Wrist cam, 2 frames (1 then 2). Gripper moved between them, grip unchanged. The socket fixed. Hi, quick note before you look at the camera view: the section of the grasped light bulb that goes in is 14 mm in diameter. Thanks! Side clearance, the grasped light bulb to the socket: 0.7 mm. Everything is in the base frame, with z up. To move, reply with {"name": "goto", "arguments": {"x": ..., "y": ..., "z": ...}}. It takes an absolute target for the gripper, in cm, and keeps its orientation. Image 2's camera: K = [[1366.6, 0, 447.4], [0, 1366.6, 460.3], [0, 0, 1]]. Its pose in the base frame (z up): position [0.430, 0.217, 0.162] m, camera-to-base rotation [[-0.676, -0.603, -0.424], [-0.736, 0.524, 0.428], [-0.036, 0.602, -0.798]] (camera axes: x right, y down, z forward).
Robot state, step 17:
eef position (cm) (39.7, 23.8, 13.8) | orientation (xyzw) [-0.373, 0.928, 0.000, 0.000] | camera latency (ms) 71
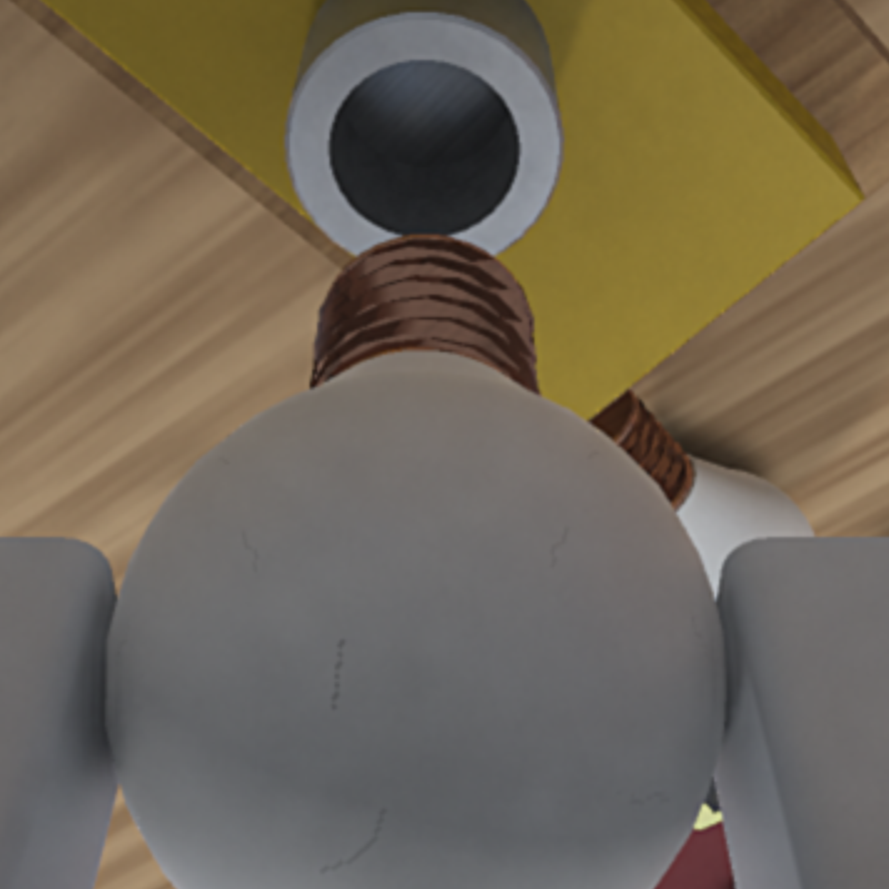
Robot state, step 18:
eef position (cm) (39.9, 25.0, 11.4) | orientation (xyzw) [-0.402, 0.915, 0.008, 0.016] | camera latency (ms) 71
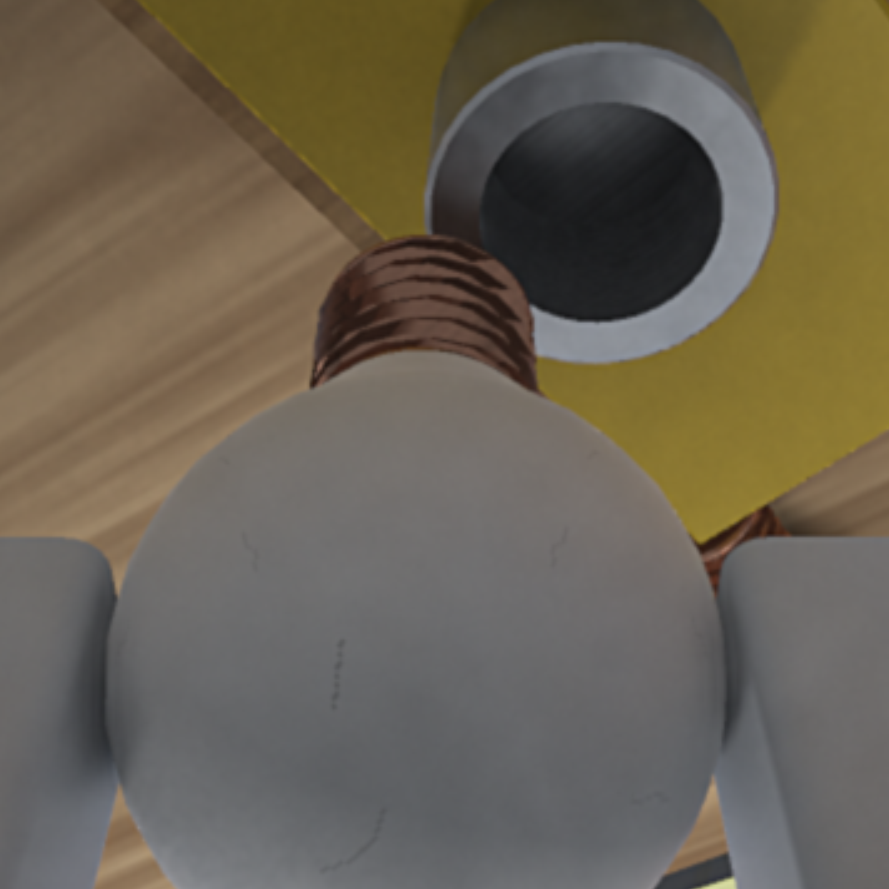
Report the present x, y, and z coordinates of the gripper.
(39.9, 25.0, 11.4)

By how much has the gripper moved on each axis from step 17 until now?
(0.2, 1.2, -2.4)
